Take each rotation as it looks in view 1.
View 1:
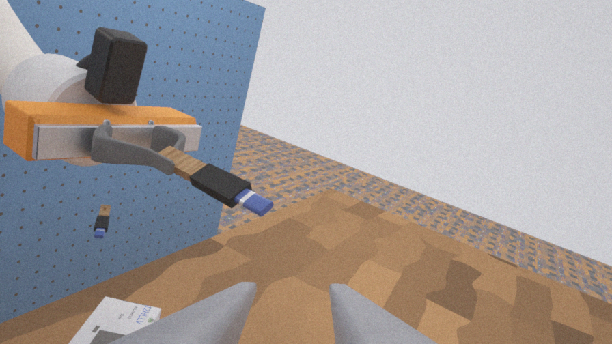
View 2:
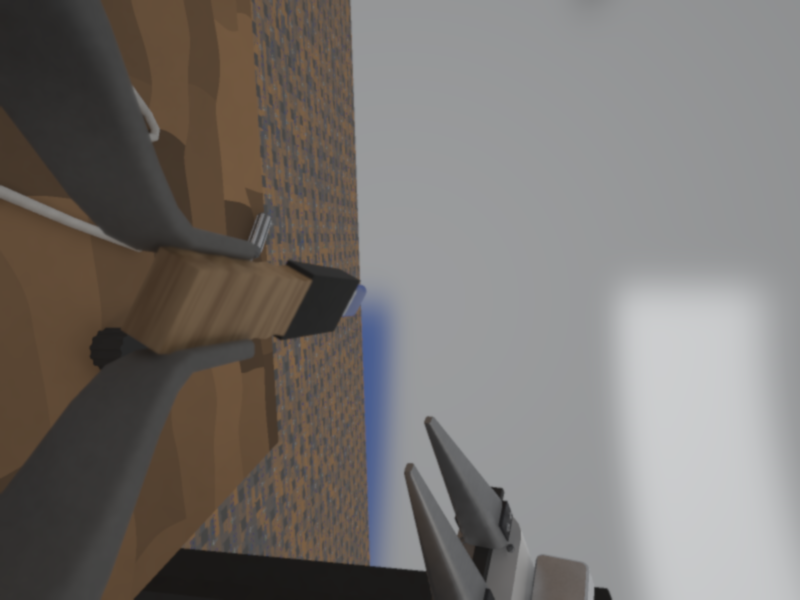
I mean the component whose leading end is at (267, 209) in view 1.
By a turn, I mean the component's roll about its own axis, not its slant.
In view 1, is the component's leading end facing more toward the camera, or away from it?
Toward
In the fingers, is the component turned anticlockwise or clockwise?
Anticlockwise
